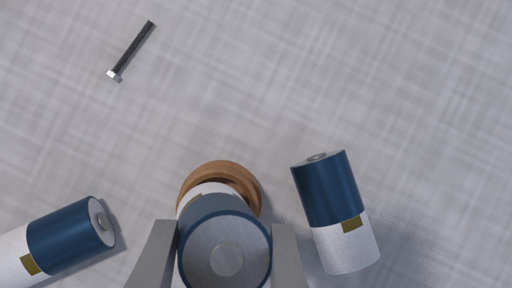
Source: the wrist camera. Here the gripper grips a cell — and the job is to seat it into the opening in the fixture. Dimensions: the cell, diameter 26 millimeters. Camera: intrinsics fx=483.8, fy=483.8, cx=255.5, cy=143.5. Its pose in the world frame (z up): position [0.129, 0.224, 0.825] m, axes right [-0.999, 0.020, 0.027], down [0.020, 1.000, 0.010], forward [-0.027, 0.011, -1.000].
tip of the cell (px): (212, 216)
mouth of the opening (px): (217, 210)
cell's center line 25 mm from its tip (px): (218, 234)
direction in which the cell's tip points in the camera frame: [-0.17, -0.07, 0.98]
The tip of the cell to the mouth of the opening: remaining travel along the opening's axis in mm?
Hard to tell when looking along the axis: about 0 to 20 mm. A look from the side would help.
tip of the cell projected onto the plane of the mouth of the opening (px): (214, 210)
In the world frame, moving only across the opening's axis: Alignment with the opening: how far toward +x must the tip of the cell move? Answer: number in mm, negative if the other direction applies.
-1
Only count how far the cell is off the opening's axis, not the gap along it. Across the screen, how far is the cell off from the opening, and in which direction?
1 mm to the left
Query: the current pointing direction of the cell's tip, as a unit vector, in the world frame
[0.14, -0.07, -0.99]
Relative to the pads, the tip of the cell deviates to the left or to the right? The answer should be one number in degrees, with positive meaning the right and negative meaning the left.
-8
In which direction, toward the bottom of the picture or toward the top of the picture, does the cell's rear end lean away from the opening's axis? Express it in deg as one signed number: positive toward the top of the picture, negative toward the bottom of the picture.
-4
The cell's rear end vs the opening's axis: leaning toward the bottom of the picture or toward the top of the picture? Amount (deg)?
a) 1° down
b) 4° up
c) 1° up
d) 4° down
d
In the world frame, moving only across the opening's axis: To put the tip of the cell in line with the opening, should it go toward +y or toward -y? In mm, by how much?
0 mm
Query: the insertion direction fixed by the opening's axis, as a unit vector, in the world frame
[0.00, 0.00, -1.00]
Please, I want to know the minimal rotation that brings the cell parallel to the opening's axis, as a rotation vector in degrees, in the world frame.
[4, 8, 0]
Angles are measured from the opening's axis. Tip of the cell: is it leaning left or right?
Left.
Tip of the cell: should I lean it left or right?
Right.
